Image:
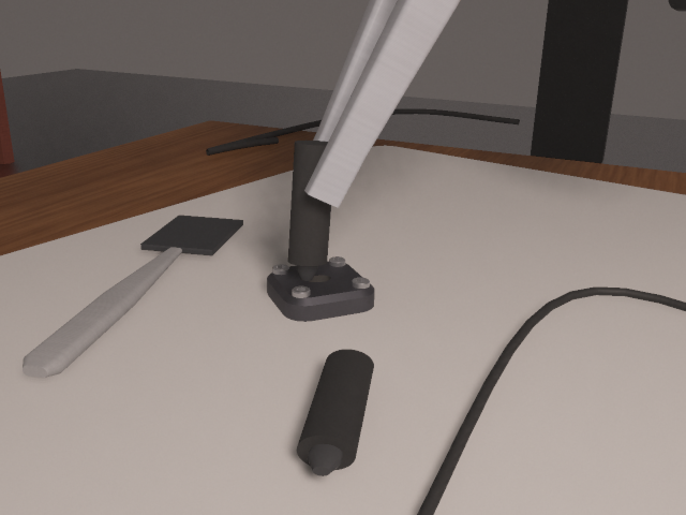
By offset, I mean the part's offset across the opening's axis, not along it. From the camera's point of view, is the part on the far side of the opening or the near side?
The near side
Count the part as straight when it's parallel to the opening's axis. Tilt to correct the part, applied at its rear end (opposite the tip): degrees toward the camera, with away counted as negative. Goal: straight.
3°
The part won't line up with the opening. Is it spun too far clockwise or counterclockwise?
It's spun 9° too far clockwise.
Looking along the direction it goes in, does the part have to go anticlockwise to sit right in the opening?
Yes
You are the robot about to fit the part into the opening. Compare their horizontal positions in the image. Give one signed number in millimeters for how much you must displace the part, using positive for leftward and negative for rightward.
-4 mm
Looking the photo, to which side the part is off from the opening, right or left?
Left
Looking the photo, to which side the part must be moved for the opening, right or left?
Right
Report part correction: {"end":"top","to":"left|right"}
{"end":"top","to":"left"}
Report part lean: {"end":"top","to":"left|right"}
{"end":"top","to":"right"}
